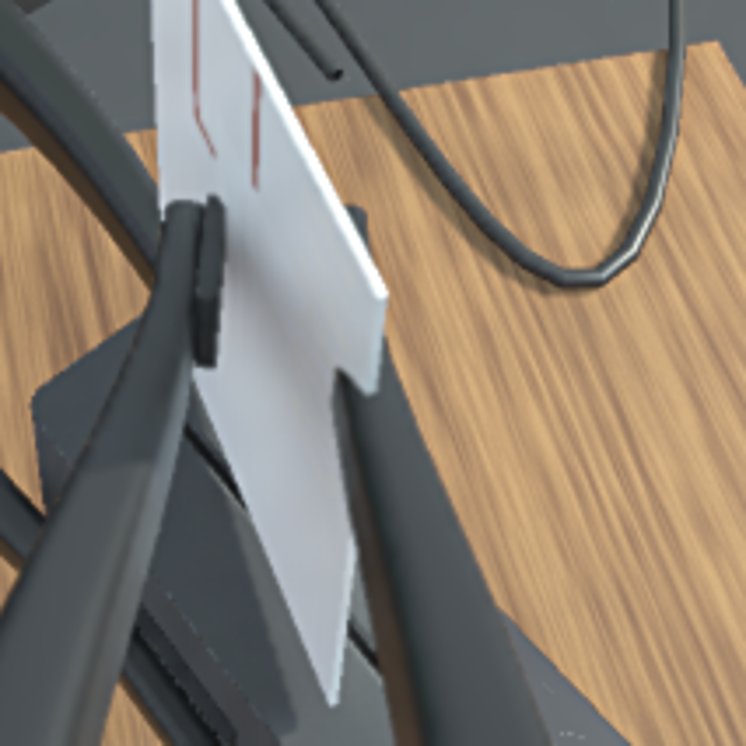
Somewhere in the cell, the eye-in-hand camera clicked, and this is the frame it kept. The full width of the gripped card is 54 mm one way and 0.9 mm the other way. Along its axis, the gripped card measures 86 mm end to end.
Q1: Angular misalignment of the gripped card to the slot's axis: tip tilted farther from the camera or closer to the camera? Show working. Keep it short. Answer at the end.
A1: Tip at (243, 488)
50 mm back along its center line: (247, 267)
If it were straight, that would be at (256, 279)
The difference has a component of 11.9 px farther from the camera
At about 8.68 px/mm, that's 11.9 / 8.68 = 1.4 mm
Its back end leans asin(1.4 / 50) = 2° that way, so its tip points closer to the camera
Answer: closer
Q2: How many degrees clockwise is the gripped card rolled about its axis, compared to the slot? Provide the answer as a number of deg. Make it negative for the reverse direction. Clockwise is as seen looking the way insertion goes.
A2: 17
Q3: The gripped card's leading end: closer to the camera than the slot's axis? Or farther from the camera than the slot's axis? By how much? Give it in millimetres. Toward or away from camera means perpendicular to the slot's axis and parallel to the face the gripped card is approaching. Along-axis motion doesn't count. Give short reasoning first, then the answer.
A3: Tip at (243, 488), slot at (263, 522)
Gap along the axis ≈ 1.1 mm
Pushed straight in, it lands at (242, 492)
Its miss has a component of 27.8 px farther from the camera
Scale that way ≈ 8.11 px/mm
Offset = 27.8 / 8.11 = 3.4 mm
Answer: 3.4 mm farther
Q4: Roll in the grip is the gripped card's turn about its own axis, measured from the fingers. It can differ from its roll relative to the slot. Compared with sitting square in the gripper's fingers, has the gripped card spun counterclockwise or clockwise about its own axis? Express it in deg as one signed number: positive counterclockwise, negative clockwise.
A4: 24
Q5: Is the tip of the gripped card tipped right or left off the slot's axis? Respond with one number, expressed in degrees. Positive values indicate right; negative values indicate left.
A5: 1
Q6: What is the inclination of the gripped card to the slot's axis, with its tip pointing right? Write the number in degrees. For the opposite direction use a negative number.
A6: 1
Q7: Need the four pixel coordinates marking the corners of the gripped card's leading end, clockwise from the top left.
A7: (168, 317), (174, 315), (332, 691), (324, 695)
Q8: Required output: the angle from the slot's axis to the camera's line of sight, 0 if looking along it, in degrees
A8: 23
